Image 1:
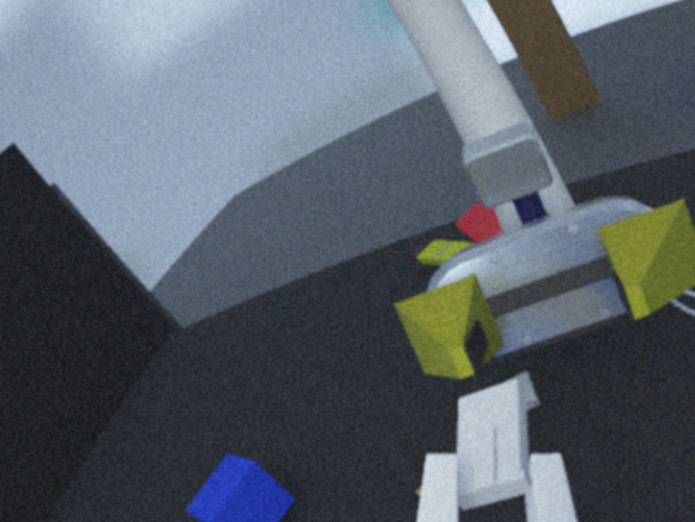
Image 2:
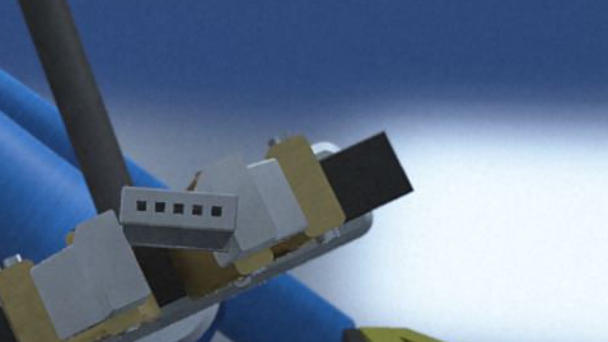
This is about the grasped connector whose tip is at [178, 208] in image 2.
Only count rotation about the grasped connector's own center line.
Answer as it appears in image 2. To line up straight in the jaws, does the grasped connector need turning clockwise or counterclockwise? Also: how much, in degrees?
29.4° counterclockwise
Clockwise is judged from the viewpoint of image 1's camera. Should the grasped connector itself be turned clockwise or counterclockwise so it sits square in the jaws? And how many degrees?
29.4° clockwise
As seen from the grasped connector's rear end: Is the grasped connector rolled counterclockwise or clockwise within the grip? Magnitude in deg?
29.4° counterclockwise
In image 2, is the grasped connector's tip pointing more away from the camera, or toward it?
toward
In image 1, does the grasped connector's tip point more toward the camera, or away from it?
away
